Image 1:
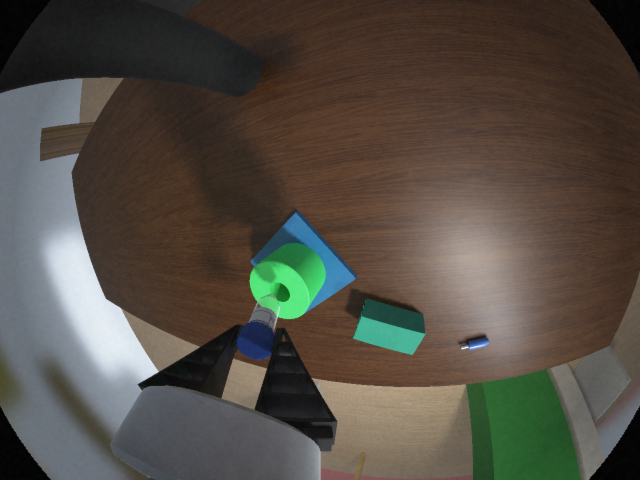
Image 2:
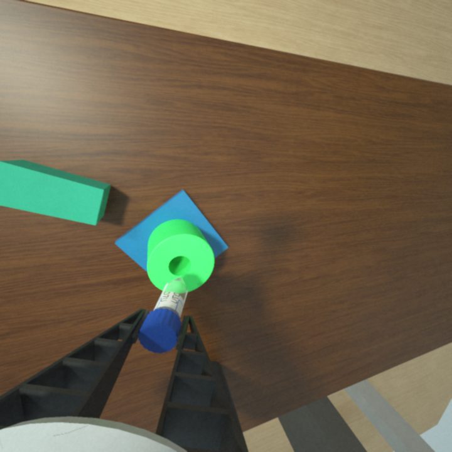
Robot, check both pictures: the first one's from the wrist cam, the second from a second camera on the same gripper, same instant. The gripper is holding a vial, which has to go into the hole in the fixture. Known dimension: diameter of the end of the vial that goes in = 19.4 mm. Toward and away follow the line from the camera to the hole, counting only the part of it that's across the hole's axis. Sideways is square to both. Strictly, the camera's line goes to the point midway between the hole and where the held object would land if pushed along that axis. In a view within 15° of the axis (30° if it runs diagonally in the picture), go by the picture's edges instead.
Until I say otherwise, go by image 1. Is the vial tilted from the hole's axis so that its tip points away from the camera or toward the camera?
Away

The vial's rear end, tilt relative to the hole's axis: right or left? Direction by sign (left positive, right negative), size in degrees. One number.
-13

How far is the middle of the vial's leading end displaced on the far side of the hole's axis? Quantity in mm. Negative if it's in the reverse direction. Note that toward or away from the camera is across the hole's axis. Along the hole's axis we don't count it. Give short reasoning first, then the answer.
Image 1: tip at (272, 295), hole at (279, 292)
Image 2: tip at (180, 279), hole at (179, 265)
Let g be the gap along the axis, d the offset away from image 1's camera, and s the offset to the right in image 1
s ≈ -3.2 mm
In image 1 it looks 6.4 mm out along the axis: 0.69 g + 0.72 d + 0.01 s = 6.4
In image 2 it looks 11.9 mm out along the axis: 0.5 g - 0.45 d - 0.74 s = 11.9
Solving: g = 14.6 mm, d = -5.0 mm
=> -5.0
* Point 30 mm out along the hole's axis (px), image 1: (263, 309)
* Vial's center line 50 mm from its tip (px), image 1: (259, 331)
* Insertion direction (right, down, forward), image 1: [0.32, -0.32, 0.89]
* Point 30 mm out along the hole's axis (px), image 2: (184, 283)
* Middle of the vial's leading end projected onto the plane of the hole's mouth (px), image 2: (178, 271)
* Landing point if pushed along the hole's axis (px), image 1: (279, 287)

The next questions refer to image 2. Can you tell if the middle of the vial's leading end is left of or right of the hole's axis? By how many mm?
Left, 2.6 mm
